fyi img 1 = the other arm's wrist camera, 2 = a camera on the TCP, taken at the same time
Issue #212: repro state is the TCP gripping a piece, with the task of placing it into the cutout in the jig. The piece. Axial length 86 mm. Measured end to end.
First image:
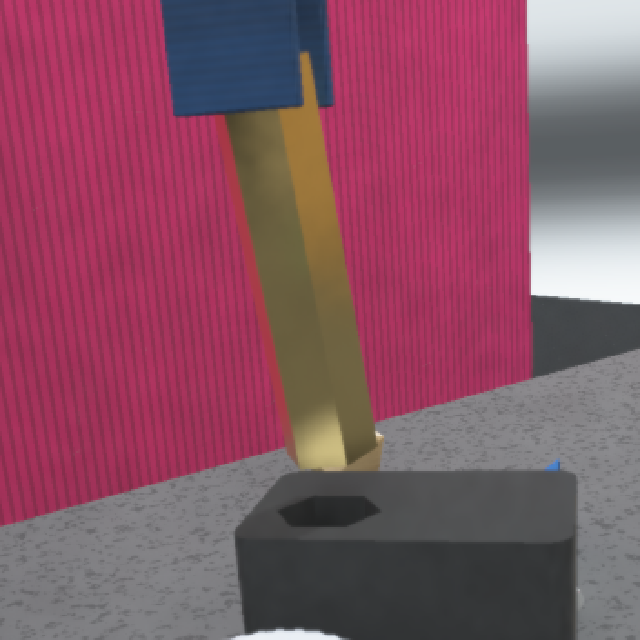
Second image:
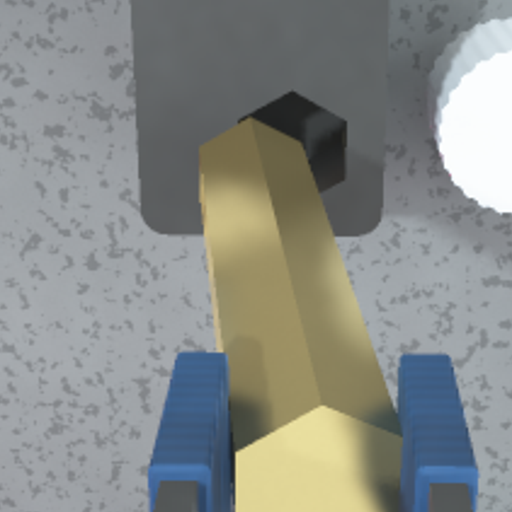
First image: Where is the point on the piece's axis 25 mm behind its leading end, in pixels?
(312, 349)
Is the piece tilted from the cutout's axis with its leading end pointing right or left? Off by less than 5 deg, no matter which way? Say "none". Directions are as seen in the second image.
Left
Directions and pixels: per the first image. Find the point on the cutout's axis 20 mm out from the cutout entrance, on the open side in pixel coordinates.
(322, 427)
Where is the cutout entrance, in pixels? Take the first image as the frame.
(328, 511)
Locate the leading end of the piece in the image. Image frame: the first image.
(332, 450)
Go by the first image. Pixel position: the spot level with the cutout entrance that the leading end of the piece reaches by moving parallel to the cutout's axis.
(335, 500)
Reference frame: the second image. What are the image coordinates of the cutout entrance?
(292, 150)
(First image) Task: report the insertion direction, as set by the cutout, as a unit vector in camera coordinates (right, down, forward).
[0.08, 0.94, 0.33]
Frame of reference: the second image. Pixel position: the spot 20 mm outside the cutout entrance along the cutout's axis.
(289, 186)
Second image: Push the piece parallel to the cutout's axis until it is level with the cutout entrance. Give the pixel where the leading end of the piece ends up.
(254, 149)
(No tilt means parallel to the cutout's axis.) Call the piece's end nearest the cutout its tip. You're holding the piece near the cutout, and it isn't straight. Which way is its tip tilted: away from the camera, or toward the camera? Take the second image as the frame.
toward
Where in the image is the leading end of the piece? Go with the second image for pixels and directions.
(250, 171)
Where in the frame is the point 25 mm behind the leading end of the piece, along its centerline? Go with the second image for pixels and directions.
(264, 233)
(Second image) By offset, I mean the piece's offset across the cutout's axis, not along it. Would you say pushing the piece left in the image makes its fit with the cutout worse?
Yes
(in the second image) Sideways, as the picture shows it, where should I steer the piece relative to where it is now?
Further right
